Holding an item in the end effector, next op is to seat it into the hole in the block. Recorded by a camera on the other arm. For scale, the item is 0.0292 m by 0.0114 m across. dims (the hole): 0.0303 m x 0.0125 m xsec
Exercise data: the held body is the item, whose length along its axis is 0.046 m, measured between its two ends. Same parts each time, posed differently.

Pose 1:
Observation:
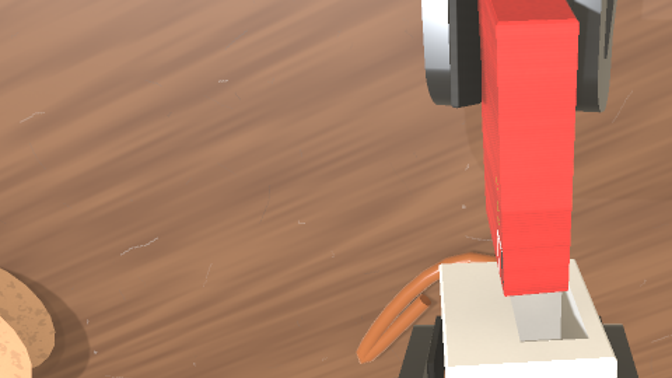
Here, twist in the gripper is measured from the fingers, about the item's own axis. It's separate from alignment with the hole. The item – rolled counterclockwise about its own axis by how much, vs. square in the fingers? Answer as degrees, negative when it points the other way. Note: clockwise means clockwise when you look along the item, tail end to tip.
+22

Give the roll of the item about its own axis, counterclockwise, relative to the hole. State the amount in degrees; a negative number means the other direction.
+2

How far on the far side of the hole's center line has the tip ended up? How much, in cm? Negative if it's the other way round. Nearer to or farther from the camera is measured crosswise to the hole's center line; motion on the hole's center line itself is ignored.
0.0

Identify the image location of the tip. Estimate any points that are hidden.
(524, 249)

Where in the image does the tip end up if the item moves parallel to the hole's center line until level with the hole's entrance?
(524, 300)

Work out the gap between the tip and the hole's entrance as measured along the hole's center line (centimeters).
1.1 cm

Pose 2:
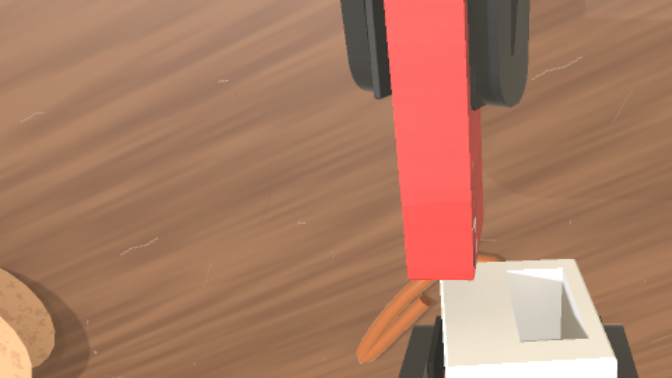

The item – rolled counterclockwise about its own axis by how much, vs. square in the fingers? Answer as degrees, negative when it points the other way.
+21

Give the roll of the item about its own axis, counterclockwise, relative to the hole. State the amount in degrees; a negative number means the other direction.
-7

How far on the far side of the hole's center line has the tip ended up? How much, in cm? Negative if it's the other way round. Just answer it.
+0.2

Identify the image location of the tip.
(449, 247)

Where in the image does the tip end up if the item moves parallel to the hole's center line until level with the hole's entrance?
(451, 297)

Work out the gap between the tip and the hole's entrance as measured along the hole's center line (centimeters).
1.1 cm

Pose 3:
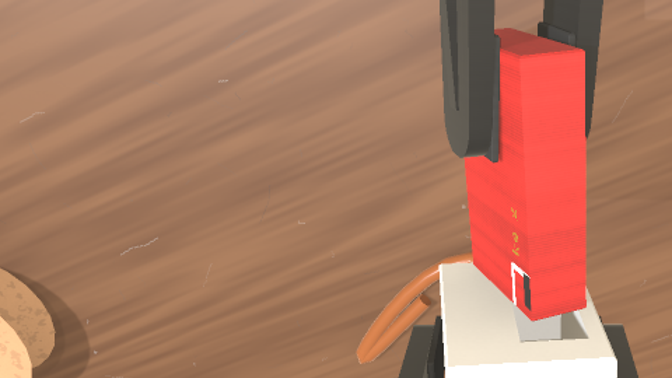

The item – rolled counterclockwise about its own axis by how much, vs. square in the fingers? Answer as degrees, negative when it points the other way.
0

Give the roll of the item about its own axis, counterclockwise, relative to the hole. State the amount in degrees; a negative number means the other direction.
+18

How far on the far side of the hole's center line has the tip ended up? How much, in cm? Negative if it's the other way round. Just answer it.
+0.5

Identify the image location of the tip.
(526, 286)

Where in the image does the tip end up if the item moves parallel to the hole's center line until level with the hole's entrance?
(526, 290)

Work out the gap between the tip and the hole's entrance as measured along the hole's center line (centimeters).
0.1 cm
